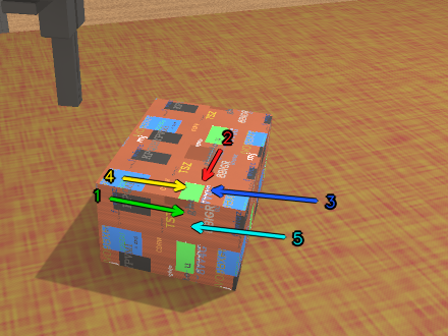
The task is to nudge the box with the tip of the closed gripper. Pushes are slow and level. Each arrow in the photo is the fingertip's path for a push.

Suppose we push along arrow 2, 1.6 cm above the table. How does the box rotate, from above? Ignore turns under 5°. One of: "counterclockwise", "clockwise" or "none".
none
